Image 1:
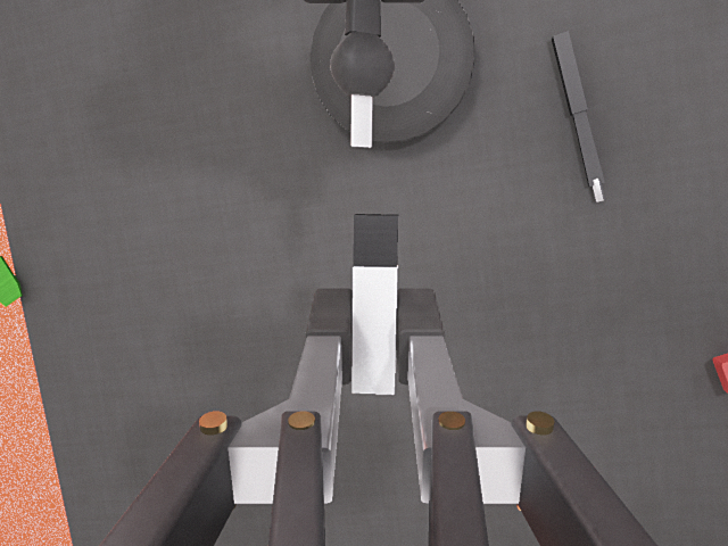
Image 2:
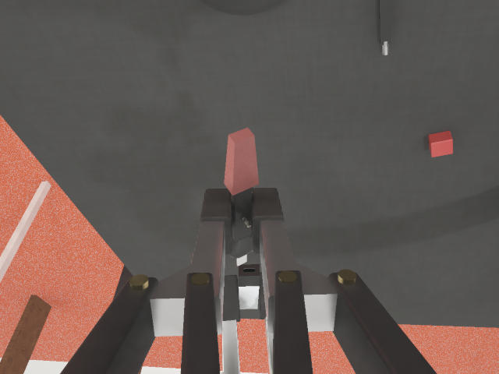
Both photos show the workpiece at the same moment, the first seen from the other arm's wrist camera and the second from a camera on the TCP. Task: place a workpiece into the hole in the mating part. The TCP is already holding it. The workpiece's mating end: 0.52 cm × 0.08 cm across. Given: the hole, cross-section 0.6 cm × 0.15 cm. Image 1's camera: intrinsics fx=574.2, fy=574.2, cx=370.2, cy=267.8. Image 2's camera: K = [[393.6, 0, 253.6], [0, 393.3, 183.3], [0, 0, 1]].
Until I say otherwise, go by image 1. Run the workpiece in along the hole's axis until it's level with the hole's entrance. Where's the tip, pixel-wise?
(360, 215)

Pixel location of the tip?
(361, 146)

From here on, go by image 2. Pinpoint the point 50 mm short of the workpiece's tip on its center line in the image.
(241, 197)

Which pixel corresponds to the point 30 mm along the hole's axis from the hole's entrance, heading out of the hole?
(249, 240)

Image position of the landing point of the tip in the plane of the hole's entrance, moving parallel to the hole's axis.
(242, 278)

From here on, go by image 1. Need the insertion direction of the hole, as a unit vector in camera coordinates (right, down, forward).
[-0.01, 0.99, 0.15]

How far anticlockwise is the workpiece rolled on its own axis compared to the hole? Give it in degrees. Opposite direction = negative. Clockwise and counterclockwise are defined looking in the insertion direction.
+28

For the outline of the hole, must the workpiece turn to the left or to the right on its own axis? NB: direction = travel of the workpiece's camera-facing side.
left

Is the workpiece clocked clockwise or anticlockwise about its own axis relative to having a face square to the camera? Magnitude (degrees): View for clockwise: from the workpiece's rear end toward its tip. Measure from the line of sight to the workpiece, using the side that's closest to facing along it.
anticlockwise, 24°

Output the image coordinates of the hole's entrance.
(376, 214)

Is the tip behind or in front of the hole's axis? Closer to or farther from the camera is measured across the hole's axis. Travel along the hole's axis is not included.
in front

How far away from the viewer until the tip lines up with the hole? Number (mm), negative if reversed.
+4.0

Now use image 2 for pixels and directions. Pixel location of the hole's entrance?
(249, 270)

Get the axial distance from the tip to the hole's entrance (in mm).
16.2 mm

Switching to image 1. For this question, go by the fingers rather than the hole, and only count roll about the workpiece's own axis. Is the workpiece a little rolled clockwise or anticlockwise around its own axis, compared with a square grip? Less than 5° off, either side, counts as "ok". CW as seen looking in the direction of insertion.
anticlockwise

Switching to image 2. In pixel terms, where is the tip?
(241, 263)

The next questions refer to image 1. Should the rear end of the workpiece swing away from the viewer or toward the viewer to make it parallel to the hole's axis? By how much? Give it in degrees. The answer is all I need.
toward, 1°

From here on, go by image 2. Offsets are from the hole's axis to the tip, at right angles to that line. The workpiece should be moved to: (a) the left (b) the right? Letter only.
b

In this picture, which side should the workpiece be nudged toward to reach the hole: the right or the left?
It should be nudged toward the right.
